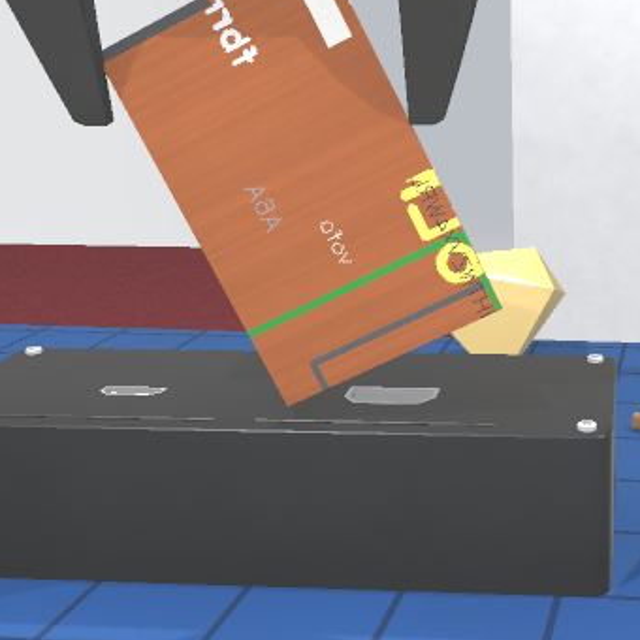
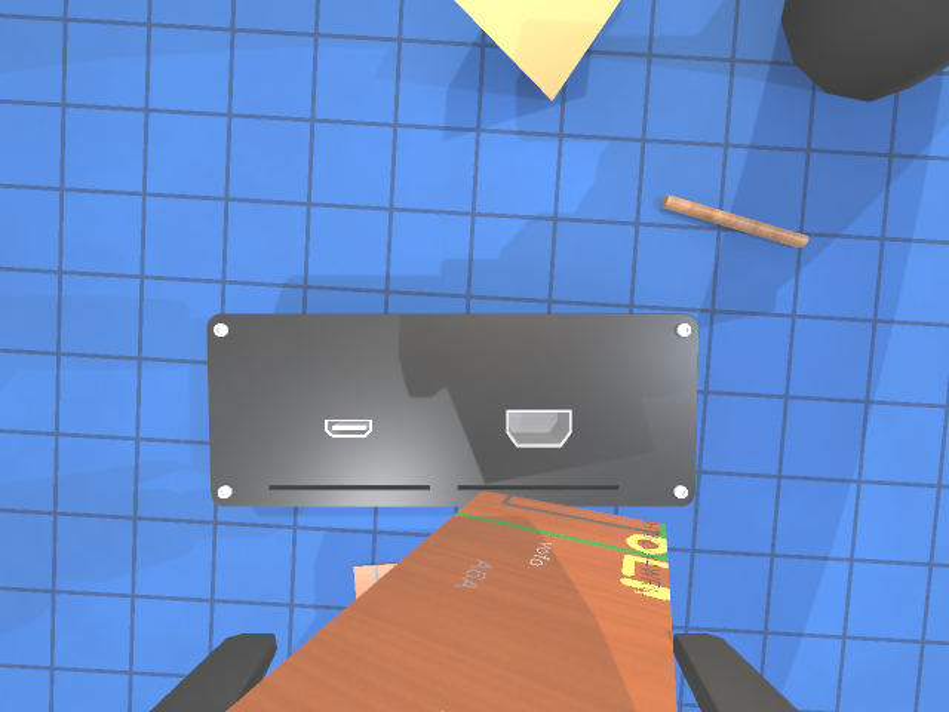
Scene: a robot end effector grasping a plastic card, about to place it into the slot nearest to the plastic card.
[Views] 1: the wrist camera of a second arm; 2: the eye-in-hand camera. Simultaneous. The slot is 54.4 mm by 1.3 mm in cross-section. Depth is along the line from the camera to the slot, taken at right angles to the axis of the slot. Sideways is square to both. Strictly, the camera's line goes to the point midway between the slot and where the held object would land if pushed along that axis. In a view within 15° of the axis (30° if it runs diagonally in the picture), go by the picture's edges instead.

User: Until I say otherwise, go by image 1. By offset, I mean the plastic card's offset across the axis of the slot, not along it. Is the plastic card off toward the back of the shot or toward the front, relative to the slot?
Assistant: Toward the front
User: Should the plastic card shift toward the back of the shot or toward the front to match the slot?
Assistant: Toward the back
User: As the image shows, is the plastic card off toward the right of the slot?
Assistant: Yes
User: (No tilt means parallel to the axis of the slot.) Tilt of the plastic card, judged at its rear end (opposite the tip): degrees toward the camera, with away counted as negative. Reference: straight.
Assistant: -6°
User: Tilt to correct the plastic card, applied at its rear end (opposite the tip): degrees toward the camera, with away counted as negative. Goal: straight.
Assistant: 6°
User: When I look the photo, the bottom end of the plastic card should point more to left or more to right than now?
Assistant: left
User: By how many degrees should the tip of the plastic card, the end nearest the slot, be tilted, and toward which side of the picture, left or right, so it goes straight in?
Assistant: 25° to the left
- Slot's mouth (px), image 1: (372, 422)
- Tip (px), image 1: (393, 358)
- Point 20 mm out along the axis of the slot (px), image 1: (368, 336)
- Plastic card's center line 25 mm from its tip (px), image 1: (340, 257)
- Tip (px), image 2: (564, 506)
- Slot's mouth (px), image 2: (538, 487)
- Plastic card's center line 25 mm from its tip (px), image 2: (542, 547)
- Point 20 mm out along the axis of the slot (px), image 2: (550, 514)
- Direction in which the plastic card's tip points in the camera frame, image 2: [0.43, -0.03, 0.90]
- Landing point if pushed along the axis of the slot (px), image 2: (554, 487)
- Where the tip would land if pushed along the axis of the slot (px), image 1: (396, 423)
